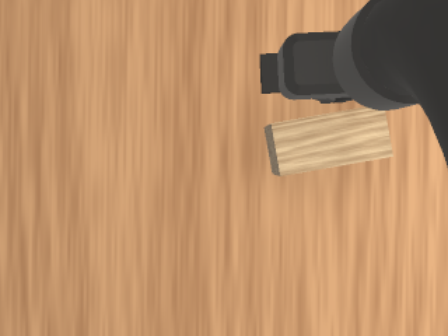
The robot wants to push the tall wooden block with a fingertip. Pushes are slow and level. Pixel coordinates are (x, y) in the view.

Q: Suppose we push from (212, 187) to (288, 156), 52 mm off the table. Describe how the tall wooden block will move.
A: It slides along with almost no turn.

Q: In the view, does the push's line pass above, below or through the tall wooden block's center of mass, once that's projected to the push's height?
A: Through it

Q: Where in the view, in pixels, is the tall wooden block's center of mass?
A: (324, 140)

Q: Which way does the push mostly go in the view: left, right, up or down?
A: right
